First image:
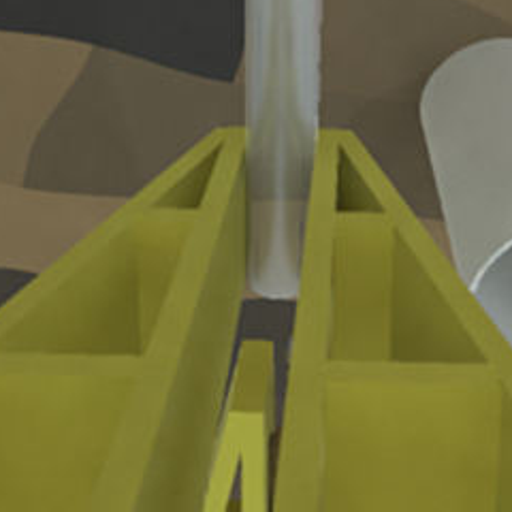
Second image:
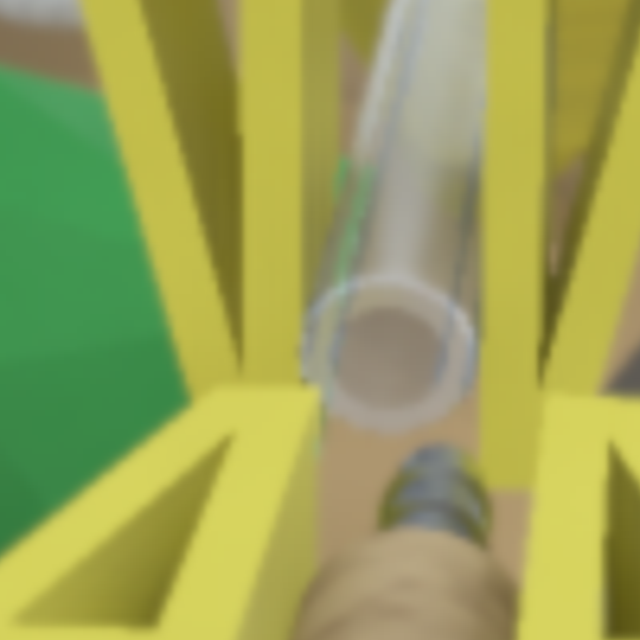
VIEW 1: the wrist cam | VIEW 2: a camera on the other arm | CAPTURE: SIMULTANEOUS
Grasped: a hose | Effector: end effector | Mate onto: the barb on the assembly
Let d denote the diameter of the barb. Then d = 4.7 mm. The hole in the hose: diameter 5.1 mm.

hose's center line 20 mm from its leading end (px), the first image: (281, 125)

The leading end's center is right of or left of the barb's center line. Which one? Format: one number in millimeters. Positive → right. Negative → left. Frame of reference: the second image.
-3.3
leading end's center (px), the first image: (279, 279)
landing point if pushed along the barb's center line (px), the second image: (370, 431)
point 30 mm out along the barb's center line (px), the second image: (482, 248)

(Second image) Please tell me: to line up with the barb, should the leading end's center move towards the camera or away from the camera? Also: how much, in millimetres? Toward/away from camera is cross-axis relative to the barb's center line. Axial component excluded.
1.7 mm away
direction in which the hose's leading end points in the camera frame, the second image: [-0.03, 0.38, -0.92]
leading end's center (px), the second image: (387, 358)
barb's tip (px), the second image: (441, 484)
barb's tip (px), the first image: (305, 334)
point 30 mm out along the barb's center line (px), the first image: (307, 95)
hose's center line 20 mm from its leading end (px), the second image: (429, 167)
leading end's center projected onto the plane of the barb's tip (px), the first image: (279, 343)

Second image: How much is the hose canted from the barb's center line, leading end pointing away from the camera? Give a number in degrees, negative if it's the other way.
7

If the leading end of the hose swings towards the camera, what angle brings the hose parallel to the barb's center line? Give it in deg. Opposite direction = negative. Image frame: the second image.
7
